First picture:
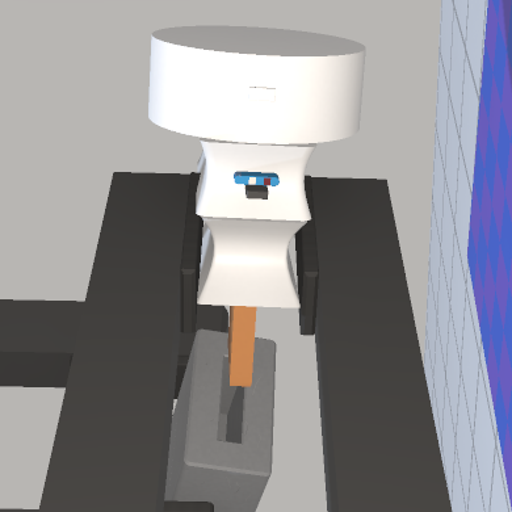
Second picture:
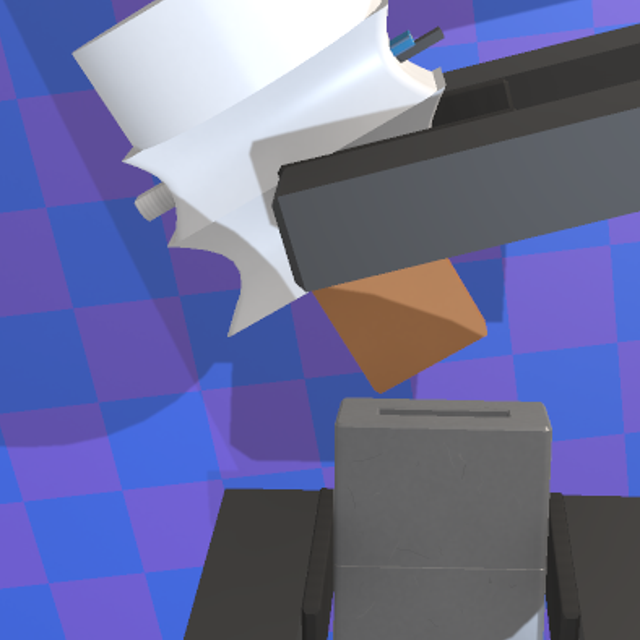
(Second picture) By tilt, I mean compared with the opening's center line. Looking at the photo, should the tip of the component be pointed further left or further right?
It should be pointed further left.
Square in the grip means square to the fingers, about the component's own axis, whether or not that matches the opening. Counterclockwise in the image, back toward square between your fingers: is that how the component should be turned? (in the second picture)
No
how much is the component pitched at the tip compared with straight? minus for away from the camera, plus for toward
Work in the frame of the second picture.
-9.4°
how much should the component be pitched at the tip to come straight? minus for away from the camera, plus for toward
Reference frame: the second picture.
+9.4°
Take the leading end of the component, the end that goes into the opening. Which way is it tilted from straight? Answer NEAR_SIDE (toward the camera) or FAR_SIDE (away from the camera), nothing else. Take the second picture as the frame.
FAR_SIDE
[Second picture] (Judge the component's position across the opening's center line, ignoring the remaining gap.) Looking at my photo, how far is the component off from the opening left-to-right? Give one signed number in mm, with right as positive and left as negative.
-1.4 mm
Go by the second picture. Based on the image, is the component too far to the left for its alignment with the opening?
Yes
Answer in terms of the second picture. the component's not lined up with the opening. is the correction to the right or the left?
to the right
